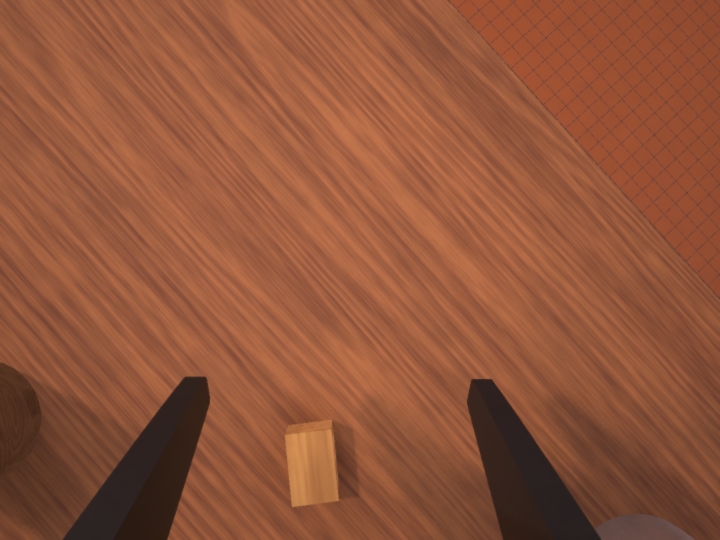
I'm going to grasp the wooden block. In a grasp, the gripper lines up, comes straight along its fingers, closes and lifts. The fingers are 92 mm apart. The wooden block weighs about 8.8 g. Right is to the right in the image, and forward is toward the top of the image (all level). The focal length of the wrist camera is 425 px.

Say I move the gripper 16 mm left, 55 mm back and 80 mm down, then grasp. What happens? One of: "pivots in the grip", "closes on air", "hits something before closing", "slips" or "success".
success

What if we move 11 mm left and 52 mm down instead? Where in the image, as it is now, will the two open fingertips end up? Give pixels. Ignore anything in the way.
(220, 363) and (415, 365)

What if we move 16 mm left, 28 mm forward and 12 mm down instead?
(177, 307) and (419, 311)

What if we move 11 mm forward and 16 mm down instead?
(222, 348) and (456, 351)

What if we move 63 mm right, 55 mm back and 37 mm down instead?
(378, 495) and (585, 494)

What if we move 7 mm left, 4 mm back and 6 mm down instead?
(192, 396) and (445, 397)

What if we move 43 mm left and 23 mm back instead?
(81, 457) and (349, 457)

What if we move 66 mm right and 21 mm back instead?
(398, 446) and (651, 446)

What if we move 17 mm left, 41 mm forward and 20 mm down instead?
(182, 272) and (410, 276)
